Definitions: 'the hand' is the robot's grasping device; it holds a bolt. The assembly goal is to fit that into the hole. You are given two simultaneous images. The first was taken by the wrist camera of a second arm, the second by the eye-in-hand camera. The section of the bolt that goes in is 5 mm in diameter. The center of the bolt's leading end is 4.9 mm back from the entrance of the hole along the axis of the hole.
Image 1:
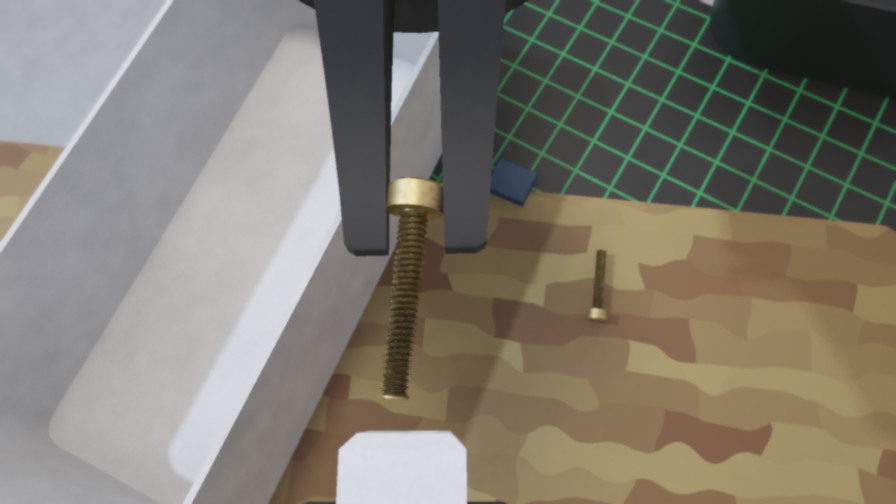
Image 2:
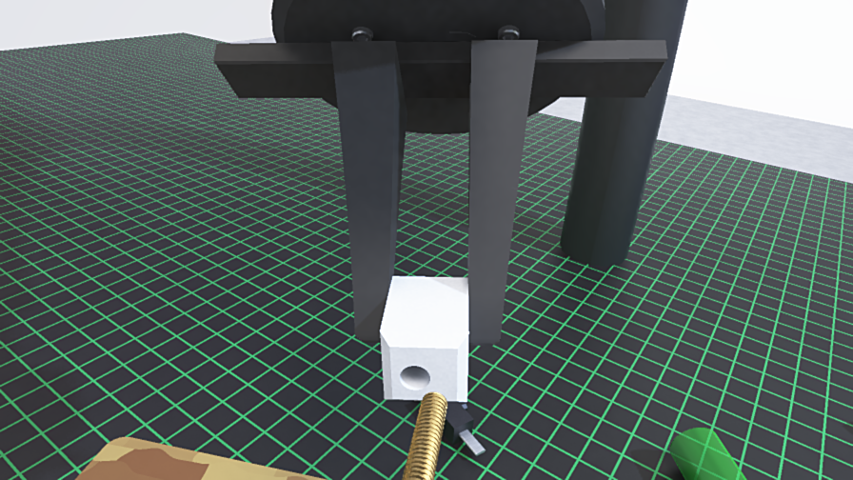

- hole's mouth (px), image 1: (419, 431)
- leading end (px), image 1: (393, 398)
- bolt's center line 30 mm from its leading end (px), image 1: (414, 211)
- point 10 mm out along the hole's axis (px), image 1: (420, 363)
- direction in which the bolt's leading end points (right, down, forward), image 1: [-0.09, 0.97, -0.21]
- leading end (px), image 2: (434, 401)
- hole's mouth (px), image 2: (414, 378)
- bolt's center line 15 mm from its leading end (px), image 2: (421, 461)
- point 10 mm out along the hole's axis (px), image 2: (410, 415)
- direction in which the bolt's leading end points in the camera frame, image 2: [0.15, -0.39, 0.91]
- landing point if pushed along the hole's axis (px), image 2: (436, 384)
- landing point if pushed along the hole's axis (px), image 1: (393, 431)
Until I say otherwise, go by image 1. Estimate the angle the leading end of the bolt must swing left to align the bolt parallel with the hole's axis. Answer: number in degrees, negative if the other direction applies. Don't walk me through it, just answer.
-5
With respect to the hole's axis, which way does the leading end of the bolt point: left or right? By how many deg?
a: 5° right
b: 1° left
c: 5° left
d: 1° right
c
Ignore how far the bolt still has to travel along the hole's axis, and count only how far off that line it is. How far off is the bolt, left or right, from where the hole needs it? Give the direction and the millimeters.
4.0 mm left
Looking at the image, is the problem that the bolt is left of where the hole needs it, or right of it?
It's left of it.
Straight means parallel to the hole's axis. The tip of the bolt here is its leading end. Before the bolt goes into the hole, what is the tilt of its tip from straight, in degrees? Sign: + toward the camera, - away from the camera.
-4°
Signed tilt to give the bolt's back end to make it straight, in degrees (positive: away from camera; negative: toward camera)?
+4°
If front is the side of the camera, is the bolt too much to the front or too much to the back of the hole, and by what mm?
Too much to the back, 1.6 mm.
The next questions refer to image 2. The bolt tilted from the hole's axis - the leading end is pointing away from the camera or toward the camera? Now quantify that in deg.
away, 3°
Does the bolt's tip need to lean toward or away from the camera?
It needs to lean toward the camera.
